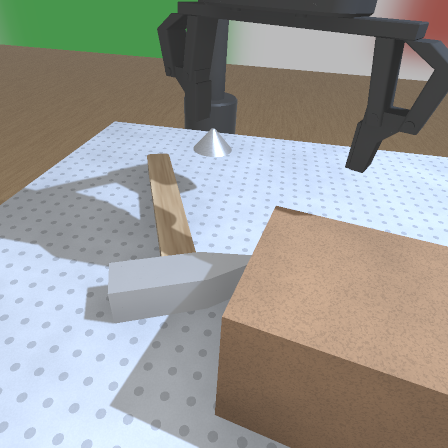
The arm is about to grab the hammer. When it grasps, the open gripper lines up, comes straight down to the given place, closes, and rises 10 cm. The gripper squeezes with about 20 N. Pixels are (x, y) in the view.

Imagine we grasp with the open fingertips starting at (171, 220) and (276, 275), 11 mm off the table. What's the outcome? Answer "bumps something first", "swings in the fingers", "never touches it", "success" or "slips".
bumps something first

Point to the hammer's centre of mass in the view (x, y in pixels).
(176, 272)
